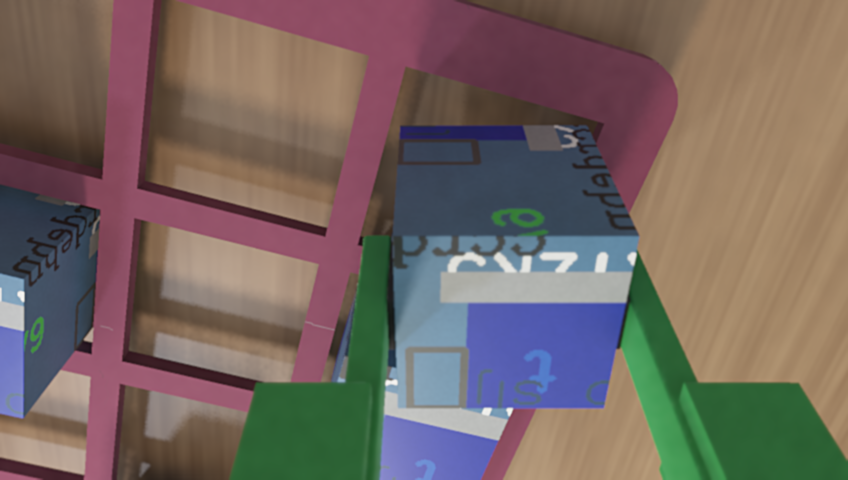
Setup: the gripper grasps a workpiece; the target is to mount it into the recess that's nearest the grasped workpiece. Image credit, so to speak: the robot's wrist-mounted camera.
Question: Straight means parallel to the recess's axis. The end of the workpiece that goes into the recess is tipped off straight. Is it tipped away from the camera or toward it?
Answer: toward
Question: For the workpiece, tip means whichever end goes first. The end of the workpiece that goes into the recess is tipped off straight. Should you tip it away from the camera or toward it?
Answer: away
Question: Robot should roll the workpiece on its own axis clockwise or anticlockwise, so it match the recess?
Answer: clockwise
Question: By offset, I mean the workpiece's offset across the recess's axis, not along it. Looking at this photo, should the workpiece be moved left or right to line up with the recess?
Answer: It should be moved left.
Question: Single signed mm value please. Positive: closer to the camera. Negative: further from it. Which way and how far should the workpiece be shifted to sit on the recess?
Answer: 2
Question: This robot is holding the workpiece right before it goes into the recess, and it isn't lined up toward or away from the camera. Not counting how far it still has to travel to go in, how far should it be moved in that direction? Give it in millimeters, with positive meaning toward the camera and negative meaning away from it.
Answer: +2 mm
